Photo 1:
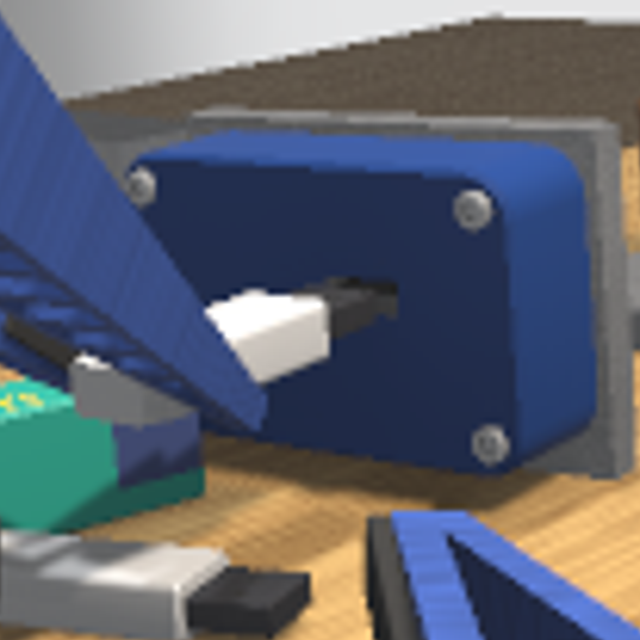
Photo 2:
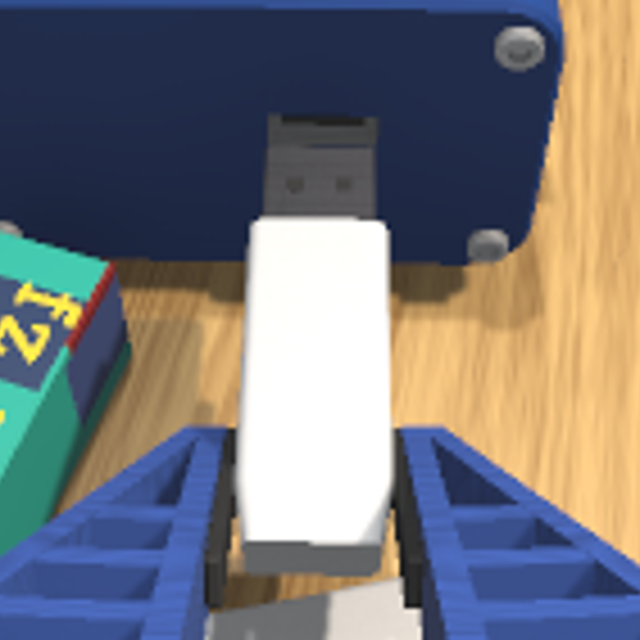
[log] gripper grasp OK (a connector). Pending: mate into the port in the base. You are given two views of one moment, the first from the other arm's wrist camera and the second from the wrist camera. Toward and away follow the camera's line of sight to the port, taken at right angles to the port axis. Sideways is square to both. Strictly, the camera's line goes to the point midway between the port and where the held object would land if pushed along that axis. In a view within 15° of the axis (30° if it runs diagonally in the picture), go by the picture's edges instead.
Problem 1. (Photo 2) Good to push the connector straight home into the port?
Yes. It's lined up and straight, so push it straight in.
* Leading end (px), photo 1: [342, 303]
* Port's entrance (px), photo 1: [362, 295]
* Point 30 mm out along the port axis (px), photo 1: [226, 348]
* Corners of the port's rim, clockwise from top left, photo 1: [326, 275], [396, 281], [399, 316], [329, 309]
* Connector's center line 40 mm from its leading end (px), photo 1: [152, 376]
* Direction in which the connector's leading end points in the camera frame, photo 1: [0.66, -0.14, 0.74]
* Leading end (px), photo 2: [320, 159]
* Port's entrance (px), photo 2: [322, 131]
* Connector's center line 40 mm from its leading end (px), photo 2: [313, 475]
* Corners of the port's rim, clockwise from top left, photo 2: [266, 114], [379, 116], [377, 147], [267, 146]
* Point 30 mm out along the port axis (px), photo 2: [318, 348]
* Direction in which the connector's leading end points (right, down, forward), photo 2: [0.02, -0.72, 0.69]
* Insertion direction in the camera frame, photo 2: [0.02, -0.72, 0.69]
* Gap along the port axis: 4.3 mm
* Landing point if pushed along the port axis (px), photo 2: [320, 132]
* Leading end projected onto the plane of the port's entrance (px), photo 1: [361, 296]
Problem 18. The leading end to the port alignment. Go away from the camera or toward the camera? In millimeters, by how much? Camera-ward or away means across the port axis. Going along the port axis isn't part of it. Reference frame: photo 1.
Toward, 0.3 mm
